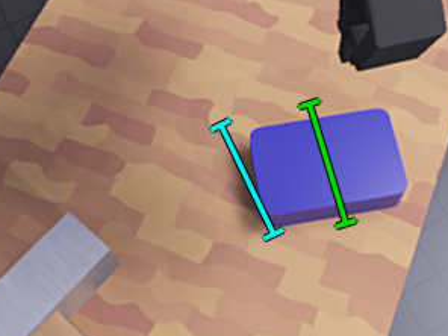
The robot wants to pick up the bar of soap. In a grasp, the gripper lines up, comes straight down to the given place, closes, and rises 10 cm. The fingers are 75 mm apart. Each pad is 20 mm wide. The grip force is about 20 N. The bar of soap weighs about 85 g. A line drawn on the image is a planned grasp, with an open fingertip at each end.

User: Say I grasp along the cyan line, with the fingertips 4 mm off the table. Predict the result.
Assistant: It slips out as the fingers close.
